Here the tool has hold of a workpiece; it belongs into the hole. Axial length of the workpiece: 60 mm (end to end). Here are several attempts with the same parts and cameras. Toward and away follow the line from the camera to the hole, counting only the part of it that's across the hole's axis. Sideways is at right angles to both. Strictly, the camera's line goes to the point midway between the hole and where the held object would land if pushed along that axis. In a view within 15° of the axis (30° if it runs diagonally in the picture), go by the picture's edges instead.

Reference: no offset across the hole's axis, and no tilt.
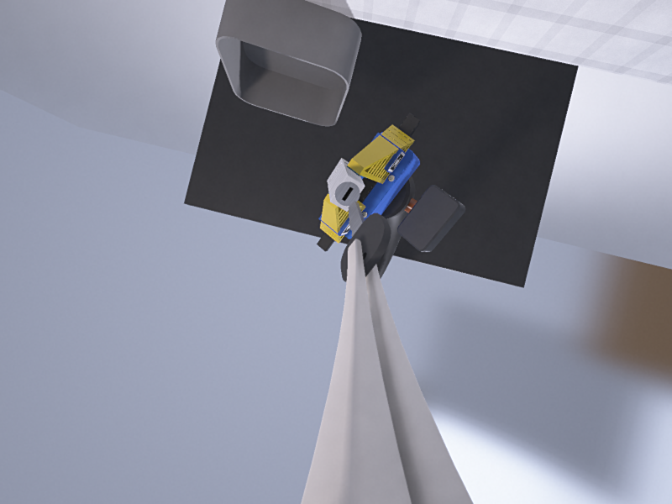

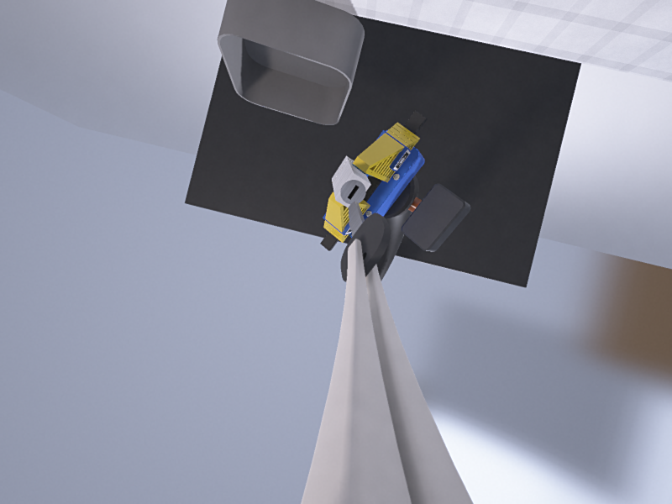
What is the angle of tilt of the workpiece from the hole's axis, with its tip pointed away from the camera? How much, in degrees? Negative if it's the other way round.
0

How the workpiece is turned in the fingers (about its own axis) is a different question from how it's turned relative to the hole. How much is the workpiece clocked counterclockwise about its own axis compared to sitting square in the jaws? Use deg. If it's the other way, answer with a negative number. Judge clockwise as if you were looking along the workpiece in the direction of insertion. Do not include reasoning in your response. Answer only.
0

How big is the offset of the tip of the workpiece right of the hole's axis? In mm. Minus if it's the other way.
-3.4

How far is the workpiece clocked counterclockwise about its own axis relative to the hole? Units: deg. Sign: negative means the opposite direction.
0

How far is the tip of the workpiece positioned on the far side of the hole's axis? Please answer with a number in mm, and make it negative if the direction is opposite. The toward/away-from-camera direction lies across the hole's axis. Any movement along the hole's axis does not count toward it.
0.8

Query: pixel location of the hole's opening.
(353, 192)

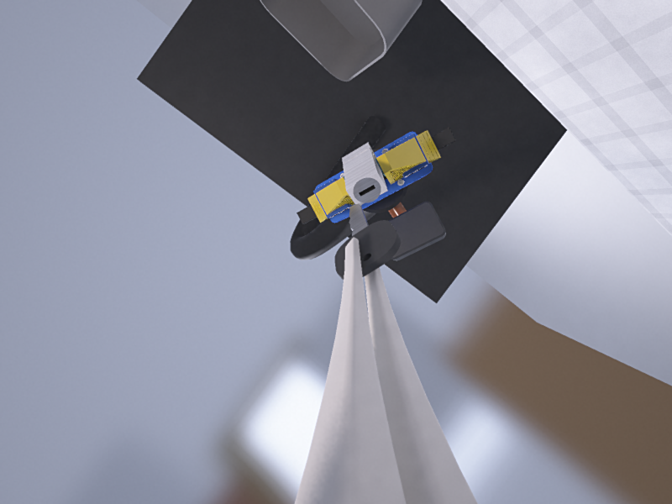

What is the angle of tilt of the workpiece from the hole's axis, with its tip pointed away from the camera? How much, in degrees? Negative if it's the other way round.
9

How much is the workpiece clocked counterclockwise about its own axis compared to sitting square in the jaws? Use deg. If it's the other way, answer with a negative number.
-22

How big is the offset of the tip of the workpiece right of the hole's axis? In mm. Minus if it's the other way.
-8.9

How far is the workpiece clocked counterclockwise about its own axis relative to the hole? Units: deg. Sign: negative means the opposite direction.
3

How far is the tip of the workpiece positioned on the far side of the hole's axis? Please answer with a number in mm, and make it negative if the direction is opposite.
5.7

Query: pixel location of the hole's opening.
(367, 190)

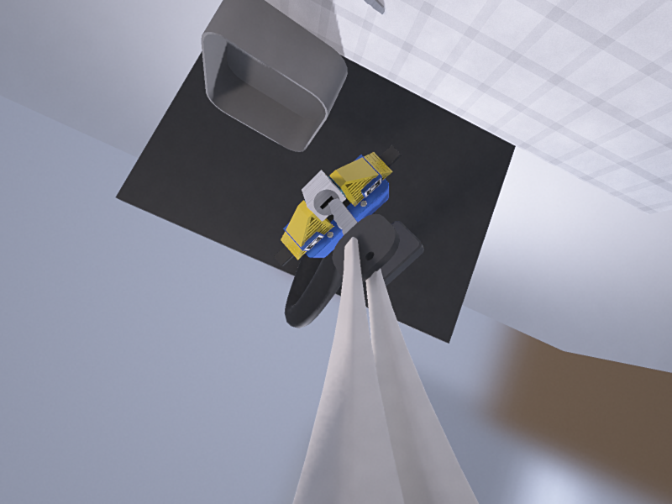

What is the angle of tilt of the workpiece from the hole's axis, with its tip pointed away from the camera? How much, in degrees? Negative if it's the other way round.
-11

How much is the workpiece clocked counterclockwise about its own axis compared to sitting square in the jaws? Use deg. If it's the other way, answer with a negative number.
-15

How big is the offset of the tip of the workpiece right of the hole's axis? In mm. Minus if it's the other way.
2.0

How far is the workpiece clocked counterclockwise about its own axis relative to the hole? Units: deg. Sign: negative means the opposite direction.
0

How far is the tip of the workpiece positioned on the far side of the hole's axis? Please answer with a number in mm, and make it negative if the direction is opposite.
-1.8

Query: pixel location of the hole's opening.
(326, 202)
